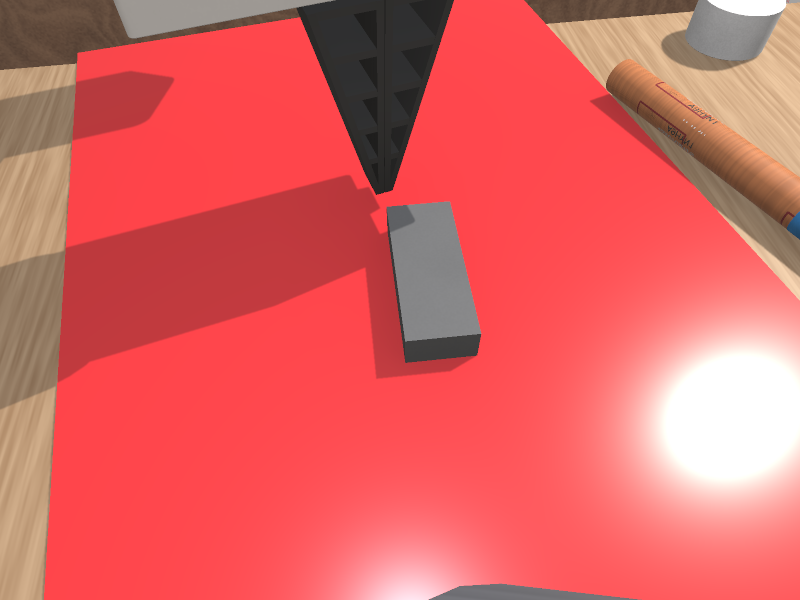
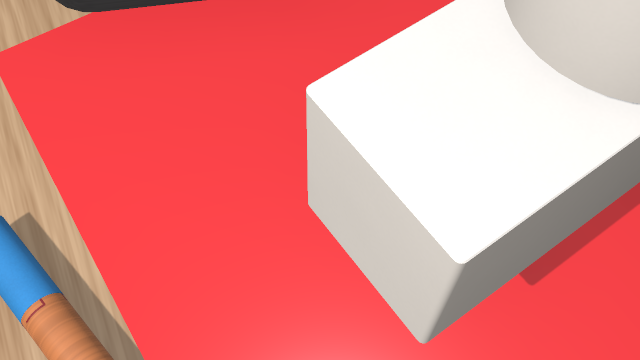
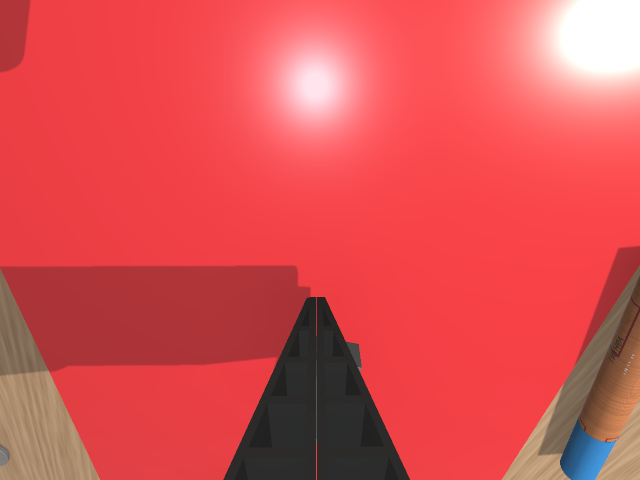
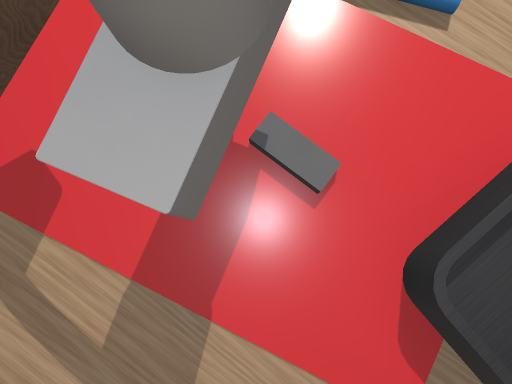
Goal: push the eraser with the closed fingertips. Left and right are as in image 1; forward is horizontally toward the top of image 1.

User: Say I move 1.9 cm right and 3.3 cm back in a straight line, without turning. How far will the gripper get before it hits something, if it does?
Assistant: About 1.3 cm
